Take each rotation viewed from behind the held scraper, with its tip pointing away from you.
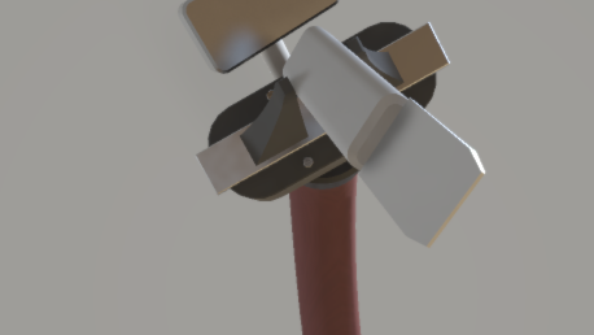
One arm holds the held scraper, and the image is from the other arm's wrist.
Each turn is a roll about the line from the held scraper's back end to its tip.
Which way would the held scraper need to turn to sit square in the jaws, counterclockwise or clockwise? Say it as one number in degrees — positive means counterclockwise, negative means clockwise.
31

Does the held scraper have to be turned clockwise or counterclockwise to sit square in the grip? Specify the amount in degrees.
Counterclockwise, 31 degrees
